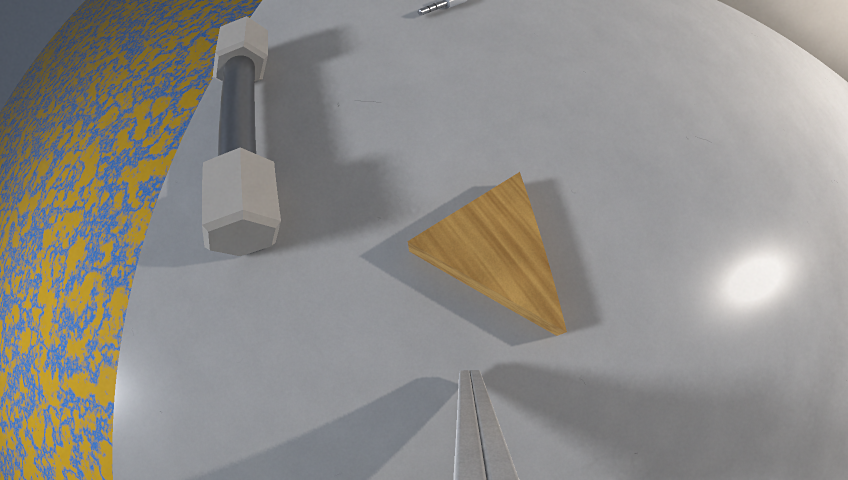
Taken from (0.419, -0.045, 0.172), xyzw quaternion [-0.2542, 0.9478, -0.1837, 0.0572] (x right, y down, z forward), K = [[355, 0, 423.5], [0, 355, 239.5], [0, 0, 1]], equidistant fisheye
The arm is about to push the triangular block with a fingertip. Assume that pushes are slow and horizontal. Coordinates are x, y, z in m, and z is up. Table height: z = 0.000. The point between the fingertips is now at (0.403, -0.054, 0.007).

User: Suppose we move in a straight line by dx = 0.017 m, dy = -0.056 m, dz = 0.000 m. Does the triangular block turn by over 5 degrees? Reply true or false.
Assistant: false

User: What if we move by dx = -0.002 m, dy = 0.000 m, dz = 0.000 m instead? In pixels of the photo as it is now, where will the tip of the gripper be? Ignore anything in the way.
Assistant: (473, 378)

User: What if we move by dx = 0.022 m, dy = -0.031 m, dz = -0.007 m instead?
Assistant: (458, 298)

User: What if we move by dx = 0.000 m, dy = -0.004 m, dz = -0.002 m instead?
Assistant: (472, 367)

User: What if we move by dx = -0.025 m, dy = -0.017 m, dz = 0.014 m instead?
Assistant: (542, 366)
